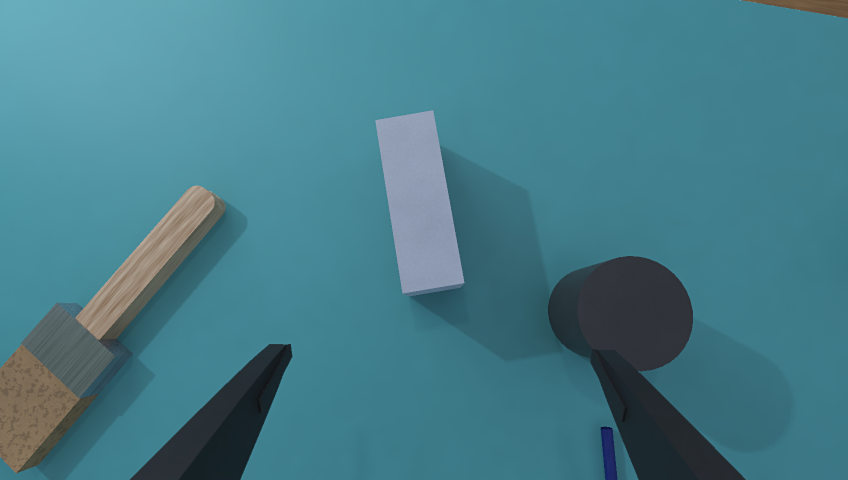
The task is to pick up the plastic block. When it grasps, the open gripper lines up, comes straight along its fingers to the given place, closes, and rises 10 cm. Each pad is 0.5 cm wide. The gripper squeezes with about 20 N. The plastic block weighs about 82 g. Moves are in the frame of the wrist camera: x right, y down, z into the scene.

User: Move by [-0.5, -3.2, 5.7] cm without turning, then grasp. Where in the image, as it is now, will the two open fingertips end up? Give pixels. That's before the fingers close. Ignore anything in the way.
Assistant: [320, 243] and [529, 245]

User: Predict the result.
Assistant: The fingers miss it, and close on air.
